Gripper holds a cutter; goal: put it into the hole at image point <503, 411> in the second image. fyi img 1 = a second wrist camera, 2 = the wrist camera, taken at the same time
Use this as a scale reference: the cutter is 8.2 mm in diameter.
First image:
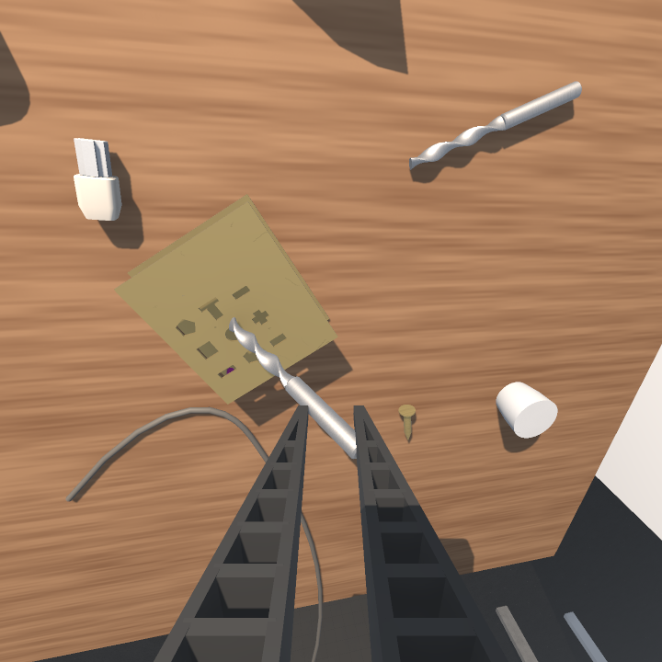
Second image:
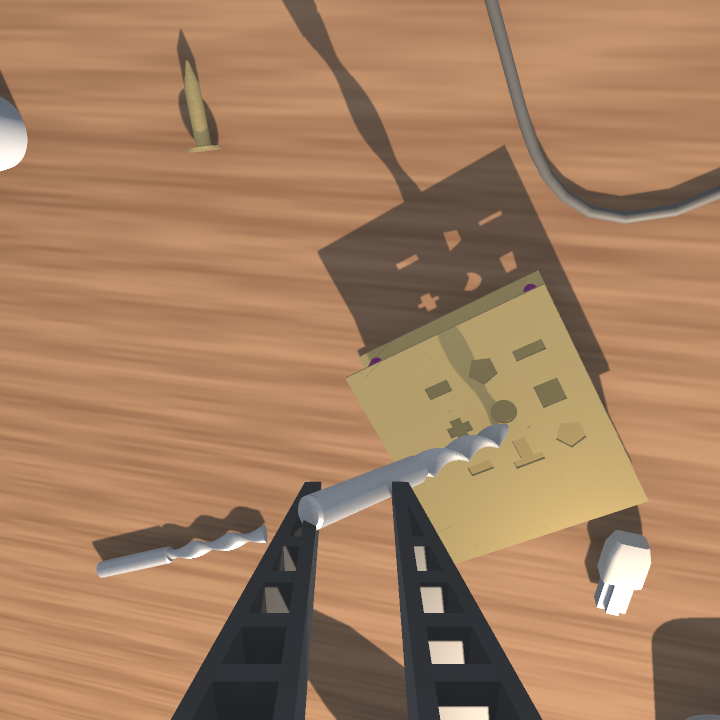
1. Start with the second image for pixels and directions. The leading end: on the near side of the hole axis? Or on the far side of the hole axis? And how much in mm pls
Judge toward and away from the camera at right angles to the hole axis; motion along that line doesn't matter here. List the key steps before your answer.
The second image: leading end at (502, 433), hole at (503, 411)
The first image: leading end at (232, 324), hole at (234, 334)
Let g be the gap along the axis, d the offset away from the second image's camera, and s the offset to the right in the second image
s ≈ -1.0 mm
In the second image it looks 7.8 mm out along the axis: 0.4 g + 0.92 d + 0.01 s = 7.8
In the first image it looks -5.4 mm out along the axis: 0.46 g - 0.85 d + 0.24 s = -5.4
Solving: g = 2.5 mm, d = 7.4 mm
Answer: far side, 7.4 mm
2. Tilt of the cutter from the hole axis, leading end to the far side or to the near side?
far side
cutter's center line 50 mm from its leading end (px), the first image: (286, 378)
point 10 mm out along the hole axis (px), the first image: (233, 343)
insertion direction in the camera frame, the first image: [-0.20, -0.46, 0.87]
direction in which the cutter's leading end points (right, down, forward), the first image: [-0.64, -0.49, 0.59]
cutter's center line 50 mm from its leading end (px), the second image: (424, 465)
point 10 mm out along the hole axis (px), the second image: (504, 423)
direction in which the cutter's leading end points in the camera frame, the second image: [0.64, -0.10, 0.76]
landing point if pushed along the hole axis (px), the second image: (501, 430)
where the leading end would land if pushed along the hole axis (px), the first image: (232, 321)
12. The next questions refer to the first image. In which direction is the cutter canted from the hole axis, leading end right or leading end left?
left
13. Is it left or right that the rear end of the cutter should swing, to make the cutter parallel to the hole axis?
left
